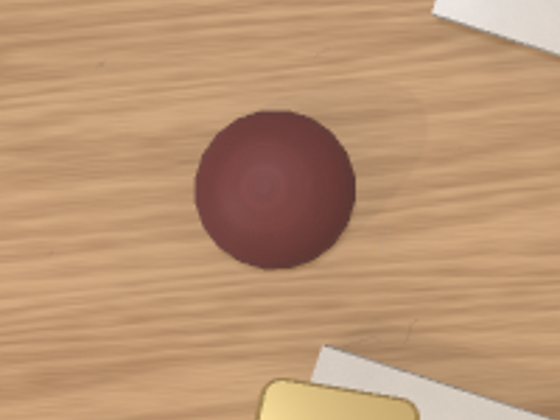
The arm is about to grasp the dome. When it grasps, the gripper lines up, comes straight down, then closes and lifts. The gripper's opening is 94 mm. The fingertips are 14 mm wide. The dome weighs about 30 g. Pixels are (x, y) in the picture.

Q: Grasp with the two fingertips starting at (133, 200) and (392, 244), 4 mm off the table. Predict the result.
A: It's held firmly, and lifts cleanly.
